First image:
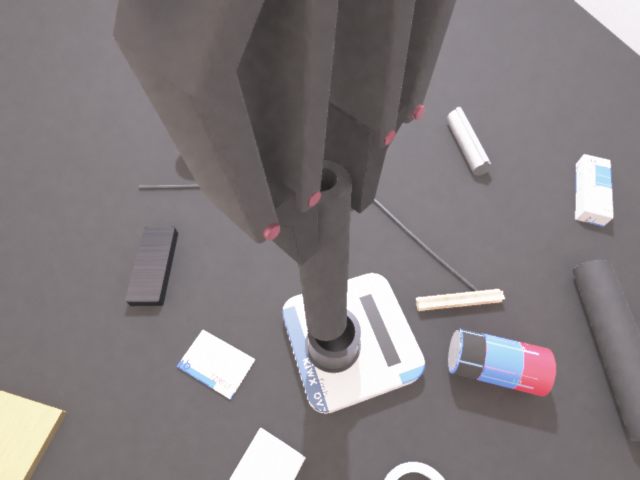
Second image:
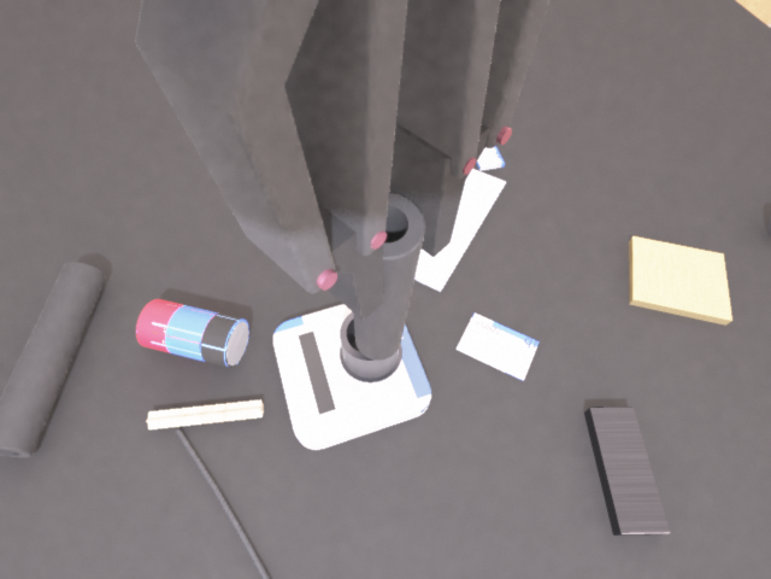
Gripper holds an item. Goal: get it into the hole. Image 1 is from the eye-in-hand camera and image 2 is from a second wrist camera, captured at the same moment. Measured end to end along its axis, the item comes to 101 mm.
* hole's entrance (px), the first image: [334, 330]
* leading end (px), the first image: [326, 321]
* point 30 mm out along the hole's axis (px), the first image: [336, 310]
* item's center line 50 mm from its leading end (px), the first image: [323, 267]
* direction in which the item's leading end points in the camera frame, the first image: [0.04, 0.64, 0.77]
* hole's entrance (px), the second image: [369, 332]
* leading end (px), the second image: [378, 337]
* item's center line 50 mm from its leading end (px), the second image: [381, 296]
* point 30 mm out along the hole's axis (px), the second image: [367, 301]
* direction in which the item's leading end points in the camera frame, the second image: [-0.04, 0.40, 0.91]
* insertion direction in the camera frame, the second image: [0.00, 0.53, 0.85]
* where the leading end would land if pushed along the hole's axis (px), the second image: [378, 340]
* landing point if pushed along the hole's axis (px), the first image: [326, 323]
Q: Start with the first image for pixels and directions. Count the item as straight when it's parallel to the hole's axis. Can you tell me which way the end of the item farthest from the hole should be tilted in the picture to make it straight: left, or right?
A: Right
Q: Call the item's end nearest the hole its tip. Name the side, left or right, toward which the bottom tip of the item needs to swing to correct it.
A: left
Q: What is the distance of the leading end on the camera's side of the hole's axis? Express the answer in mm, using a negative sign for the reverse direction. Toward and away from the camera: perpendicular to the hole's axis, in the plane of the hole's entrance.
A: -3.7
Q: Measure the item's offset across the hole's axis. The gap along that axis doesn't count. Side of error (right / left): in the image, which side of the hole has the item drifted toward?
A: Left
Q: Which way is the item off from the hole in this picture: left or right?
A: left
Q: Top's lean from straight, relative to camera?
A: 8° away from the camera.
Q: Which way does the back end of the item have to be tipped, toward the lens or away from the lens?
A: Toward the lens
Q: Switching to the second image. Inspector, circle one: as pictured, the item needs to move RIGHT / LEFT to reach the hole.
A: Left
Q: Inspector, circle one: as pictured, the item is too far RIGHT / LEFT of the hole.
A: Right
